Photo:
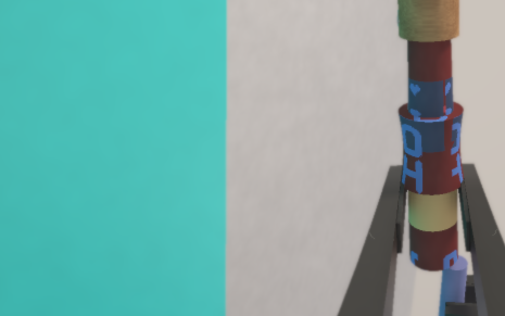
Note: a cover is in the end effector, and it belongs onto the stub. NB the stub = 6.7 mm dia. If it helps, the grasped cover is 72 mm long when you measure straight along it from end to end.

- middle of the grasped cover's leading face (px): (434,256)
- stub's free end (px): (455,262)
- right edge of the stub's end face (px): (467,263)
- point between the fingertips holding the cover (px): (432,174)
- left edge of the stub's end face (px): (443,260)
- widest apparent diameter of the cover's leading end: 48 px
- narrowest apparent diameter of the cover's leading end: 30 px
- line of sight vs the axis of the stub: 54 degrees
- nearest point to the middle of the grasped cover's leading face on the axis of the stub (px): (455,259)
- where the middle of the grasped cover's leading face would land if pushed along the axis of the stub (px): (433,258)
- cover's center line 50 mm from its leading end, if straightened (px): (449,79)
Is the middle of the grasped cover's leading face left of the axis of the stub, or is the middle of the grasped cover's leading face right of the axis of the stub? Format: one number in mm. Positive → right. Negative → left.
-5.9
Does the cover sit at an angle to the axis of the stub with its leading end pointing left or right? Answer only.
right
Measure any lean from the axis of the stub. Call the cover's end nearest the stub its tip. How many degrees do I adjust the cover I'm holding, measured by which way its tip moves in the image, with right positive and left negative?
-5°
